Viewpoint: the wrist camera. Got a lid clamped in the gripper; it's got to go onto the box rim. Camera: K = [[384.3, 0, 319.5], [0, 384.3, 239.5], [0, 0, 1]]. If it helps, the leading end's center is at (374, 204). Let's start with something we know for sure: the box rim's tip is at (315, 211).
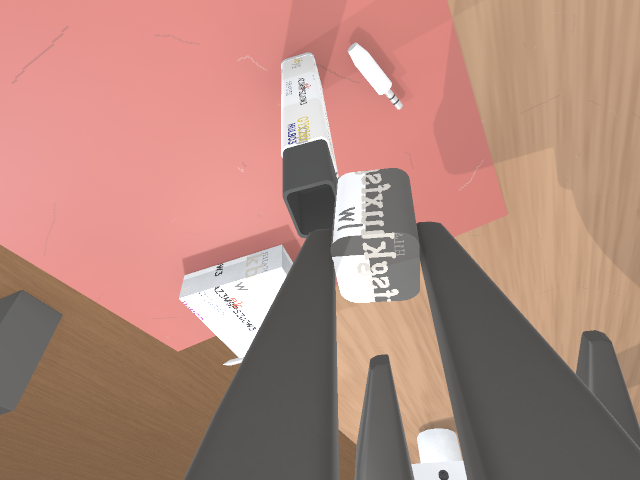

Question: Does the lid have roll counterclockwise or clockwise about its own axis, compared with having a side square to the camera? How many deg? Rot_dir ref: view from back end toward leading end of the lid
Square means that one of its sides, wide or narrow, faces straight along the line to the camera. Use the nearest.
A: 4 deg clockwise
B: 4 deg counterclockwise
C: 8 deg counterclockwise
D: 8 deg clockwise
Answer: B
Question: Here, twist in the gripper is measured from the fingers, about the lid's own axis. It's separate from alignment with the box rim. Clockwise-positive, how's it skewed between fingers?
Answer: -4°
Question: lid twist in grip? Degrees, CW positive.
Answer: -4°
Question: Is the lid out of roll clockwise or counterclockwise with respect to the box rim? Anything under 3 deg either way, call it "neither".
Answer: Clockwise
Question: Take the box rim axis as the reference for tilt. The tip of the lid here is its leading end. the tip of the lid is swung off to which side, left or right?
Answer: right
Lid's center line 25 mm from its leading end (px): (376, 269)
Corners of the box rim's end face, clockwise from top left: (280, 191), (332, 178), (347, 228), (300, 239)
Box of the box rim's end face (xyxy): [280, 178, 347, 239]
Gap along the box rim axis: 1.7 mm
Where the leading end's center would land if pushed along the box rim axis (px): (373, 201)
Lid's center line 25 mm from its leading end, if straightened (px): (392, 268)
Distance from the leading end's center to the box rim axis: 17.4 mm
